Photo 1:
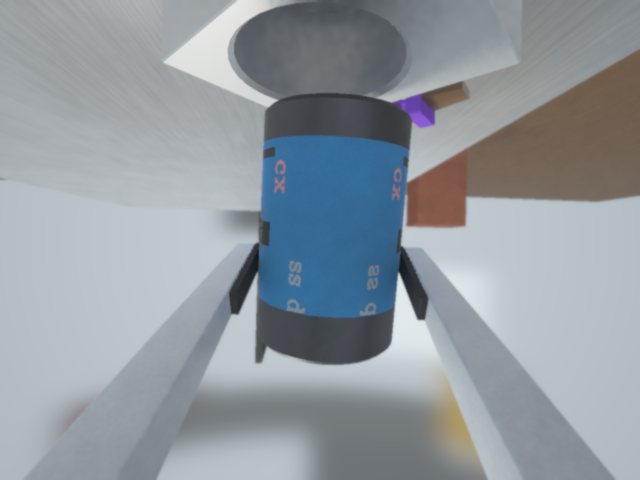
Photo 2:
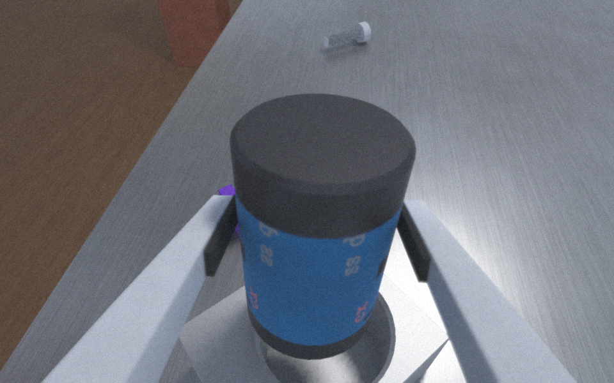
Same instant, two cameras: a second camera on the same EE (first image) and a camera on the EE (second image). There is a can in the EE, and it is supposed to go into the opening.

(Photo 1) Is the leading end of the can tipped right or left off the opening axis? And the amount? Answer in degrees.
right, 2°
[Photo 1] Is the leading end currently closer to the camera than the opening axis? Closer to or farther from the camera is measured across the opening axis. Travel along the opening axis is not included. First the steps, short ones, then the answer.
Photo 1: leading end at (338, 115), opening at (320, 68)
Photo 2: leading end at (309, 301), opening at (324, 325)
Let g be the gap along the axis, d the offset away from photo 1's camera, and s the offset to the right in photo 1
s ≈ 7.3 mm
In photo 1 it looks 15.6 mm out along the axis: 0.88 g + 0.48 d - 0.01 s = 15.6
In photo 2 it looks 9.7 mm out along the axis: 0.39 g + 0.92 d - 0.05 s = 9.7
Solving: g = 15.4 mm, d = 4.4 mm
So: no
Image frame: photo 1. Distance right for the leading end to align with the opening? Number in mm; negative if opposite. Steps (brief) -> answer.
Leading end at (338, 115), opening at (320, 68)
Gap along the axis ≈ 15.4 mm
Pushed straight in, it lands at (339, 75)
Its miss has a component of 19.3 px right
Scale that way ≈ 2.65 px/mm
Offset = 19.3 / 2.65 = 7.3 mm
So: -7.3
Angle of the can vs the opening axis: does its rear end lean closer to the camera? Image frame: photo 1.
no
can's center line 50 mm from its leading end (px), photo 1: (329, 244)
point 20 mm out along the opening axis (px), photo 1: (318, 122)
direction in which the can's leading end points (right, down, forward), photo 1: [0.06, -0.99, -0.12]
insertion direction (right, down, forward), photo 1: [0.03, -1.00, 0.02]
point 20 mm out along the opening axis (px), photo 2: (326, 306)
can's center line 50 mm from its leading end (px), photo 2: (316, 221)
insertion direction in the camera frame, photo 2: [0.00, 0.68, 0.73]
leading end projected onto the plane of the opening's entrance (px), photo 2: (309, 316)
